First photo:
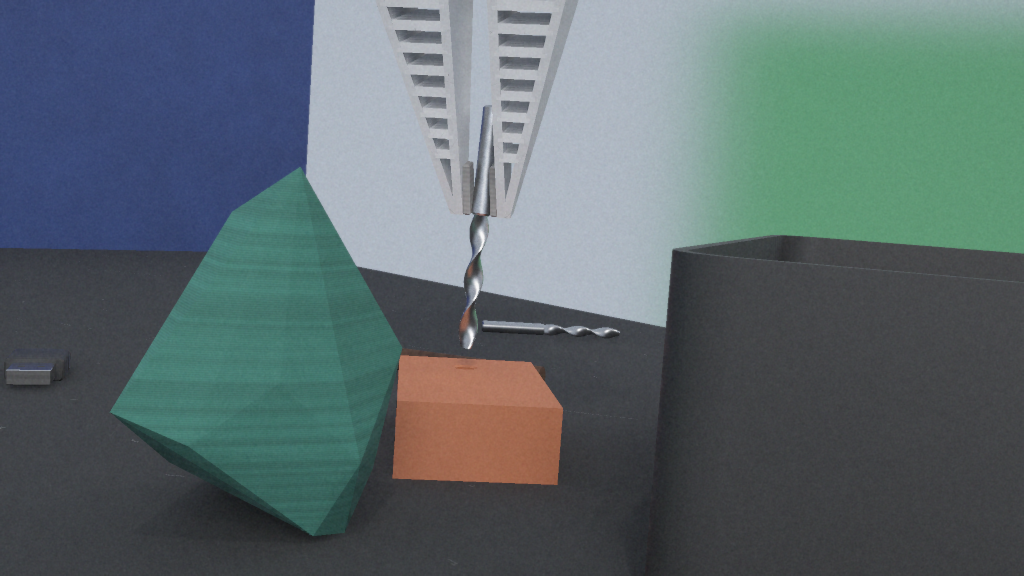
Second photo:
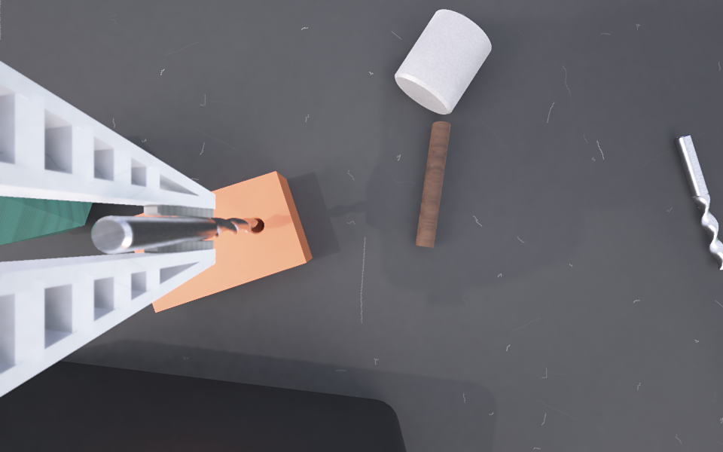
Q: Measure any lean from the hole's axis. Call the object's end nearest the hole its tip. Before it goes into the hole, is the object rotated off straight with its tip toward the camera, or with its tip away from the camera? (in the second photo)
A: It's rotated with its tip away from the camera.
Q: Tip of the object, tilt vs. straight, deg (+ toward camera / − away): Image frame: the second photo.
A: -3°
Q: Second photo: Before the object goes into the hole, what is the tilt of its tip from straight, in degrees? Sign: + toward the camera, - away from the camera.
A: -3°
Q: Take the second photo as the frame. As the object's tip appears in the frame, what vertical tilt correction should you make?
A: Tip tilted down
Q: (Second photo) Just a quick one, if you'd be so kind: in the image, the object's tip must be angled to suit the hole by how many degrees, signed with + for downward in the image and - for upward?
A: +2°
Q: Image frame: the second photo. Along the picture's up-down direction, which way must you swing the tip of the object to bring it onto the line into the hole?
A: Downward
